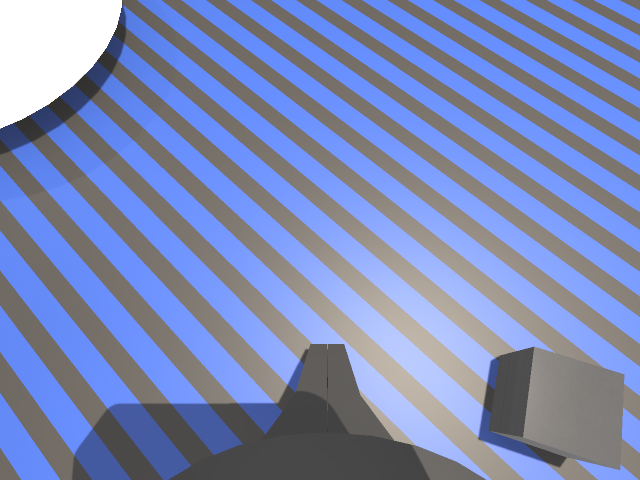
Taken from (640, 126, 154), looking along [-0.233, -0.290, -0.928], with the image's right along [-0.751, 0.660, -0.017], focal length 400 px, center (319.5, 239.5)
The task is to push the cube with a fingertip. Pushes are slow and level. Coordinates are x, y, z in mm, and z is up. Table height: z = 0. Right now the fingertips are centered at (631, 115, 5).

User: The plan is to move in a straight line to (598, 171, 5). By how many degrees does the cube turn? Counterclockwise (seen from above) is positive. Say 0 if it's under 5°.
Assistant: 30

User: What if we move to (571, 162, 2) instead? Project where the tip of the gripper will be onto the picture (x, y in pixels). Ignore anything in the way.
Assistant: (533, 344)
